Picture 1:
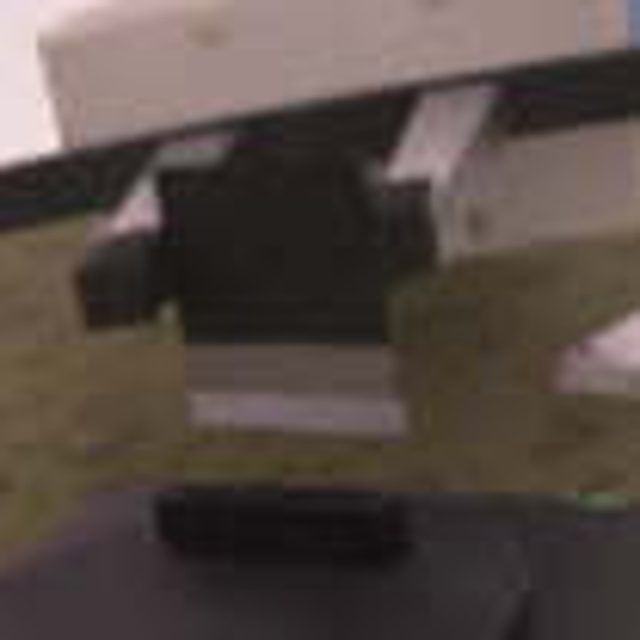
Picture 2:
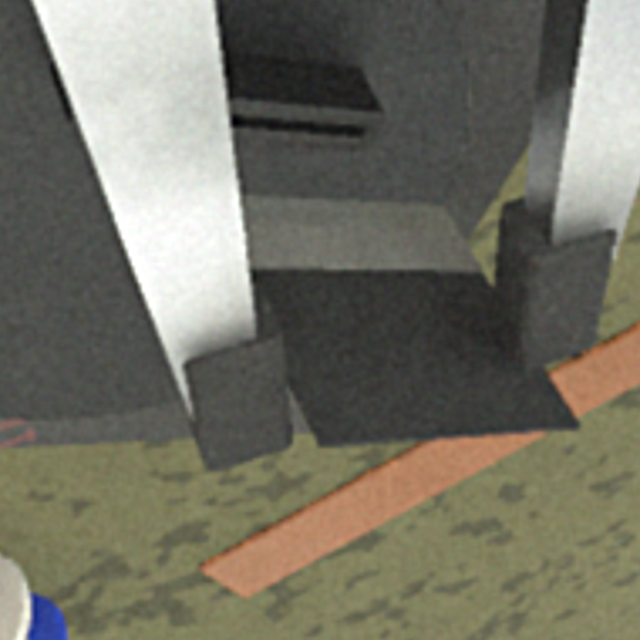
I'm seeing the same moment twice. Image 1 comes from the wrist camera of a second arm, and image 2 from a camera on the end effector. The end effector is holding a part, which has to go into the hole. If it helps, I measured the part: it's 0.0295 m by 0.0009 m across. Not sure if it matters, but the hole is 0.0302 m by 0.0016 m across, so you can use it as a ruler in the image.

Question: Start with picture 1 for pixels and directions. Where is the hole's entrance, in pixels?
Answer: (271, 492)
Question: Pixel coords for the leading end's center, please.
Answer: (297, 427)
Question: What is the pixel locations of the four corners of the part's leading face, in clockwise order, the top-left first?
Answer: (198, 424), (203, 421), (404, 432), (399, 435)
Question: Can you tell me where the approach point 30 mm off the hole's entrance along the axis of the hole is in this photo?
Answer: (213, 253)
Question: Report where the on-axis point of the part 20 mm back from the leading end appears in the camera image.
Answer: (268, 259)
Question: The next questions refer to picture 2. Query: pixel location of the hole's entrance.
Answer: (237, 123)
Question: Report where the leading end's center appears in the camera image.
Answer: (325, 203)
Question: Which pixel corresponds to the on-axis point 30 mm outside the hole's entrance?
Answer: (338, 348)
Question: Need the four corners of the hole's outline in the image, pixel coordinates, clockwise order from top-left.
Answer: (97, 104), (366, 128), (360, 140), (93, 117)
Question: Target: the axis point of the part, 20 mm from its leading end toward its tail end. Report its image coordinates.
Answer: (406, 345)
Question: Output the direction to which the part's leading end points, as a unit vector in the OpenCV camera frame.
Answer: [-0.41, -0.74, 0.53]
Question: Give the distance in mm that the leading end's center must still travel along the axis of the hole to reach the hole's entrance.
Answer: 9.1 mm
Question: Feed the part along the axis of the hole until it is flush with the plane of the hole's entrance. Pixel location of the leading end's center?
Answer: (295, 141)
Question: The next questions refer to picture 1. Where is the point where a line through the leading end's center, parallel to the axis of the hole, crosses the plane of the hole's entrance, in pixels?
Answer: (314, 500)
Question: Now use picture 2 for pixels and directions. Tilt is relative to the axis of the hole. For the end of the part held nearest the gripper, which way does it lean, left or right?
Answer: right
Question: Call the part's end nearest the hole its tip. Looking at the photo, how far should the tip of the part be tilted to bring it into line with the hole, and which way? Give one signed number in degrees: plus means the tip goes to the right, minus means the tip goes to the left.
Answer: 3°
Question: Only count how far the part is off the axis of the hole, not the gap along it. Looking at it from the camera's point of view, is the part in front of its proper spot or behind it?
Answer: behind
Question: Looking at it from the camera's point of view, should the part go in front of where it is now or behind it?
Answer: front
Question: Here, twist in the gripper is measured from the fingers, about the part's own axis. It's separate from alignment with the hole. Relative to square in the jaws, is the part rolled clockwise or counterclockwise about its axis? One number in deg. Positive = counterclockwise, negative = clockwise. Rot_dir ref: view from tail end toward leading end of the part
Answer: -27
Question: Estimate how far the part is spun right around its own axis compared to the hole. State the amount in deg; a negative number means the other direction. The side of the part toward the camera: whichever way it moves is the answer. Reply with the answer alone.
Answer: 1
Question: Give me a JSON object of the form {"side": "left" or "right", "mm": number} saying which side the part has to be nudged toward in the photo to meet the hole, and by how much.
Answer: {"side": "left", "mm": 4.7}
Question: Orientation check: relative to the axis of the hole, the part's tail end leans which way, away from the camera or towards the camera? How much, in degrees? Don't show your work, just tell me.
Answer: 1° towards
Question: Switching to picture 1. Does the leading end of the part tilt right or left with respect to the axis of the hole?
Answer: Left
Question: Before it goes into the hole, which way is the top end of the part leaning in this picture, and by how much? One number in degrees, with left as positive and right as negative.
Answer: -3°
